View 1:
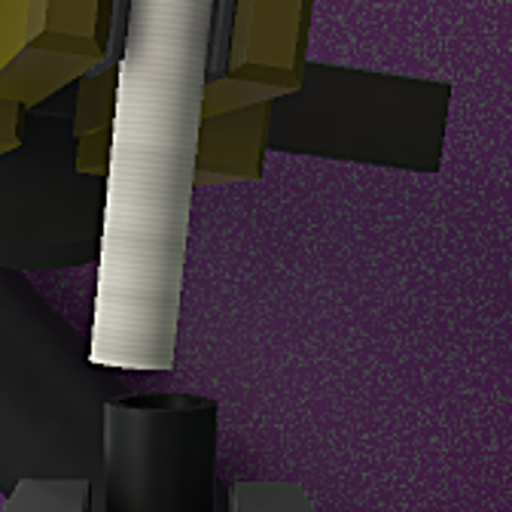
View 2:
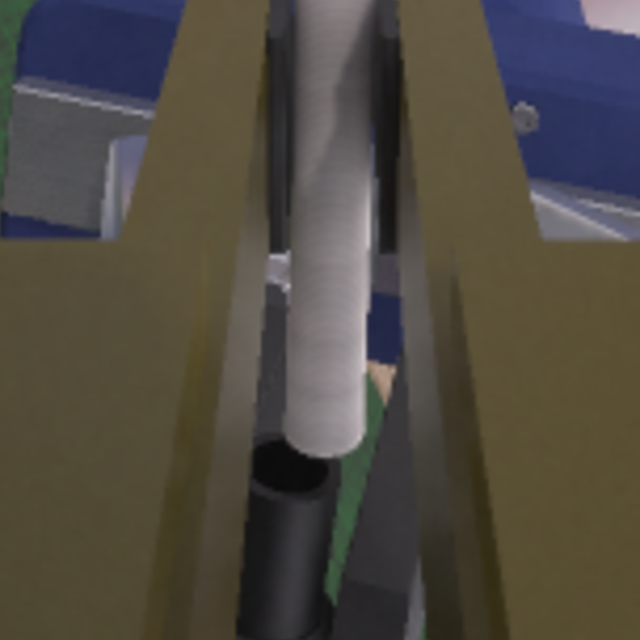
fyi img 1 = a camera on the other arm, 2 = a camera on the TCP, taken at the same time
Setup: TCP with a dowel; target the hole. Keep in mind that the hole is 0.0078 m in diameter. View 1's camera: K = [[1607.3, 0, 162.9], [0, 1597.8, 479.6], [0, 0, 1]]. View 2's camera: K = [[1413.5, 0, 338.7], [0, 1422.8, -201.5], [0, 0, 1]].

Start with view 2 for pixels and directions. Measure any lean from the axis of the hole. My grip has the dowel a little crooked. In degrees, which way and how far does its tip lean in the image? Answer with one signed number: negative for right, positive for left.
-6°
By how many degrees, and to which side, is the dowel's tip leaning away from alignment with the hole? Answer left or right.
6 degrees, right
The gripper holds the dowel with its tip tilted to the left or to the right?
The tip is tilted to the right.
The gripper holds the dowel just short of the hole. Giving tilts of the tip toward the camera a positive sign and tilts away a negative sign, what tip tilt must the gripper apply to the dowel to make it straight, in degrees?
+2°
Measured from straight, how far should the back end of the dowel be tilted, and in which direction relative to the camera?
2°, away from the camera
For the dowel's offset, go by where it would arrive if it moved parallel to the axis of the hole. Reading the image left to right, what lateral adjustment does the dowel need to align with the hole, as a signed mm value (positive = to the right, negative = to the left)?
-2.9 mm
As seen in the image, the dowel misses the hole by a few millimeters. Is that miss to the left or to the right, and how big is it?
To the right, 2.9 mm
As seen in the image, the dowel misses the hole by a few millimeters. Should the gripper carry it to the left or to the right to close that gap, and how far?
To the left, 2.9 mm
